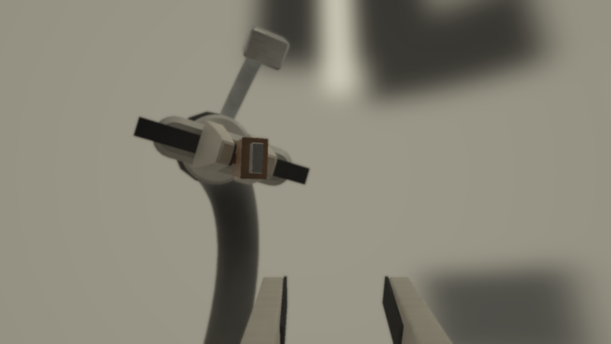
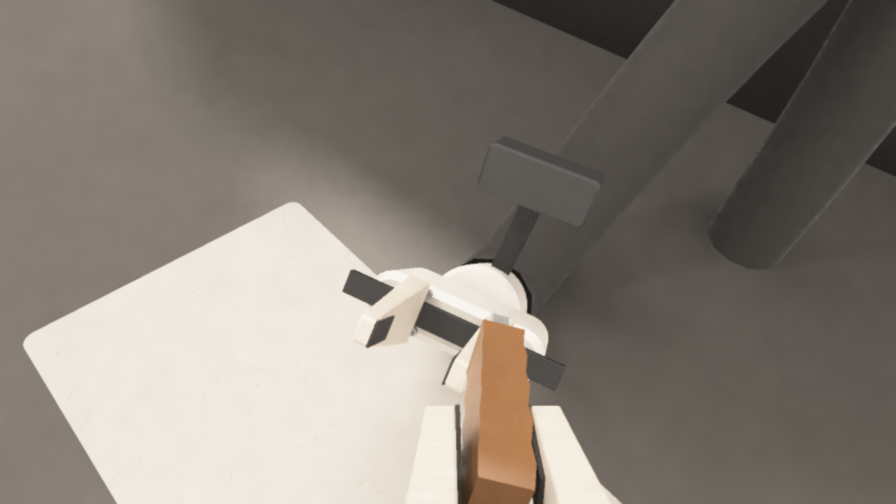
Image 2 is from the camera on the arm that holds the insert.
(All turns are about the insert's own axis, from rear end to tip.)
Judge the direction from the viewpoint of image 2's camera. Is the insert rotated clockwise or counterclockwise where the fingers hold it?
clockwise
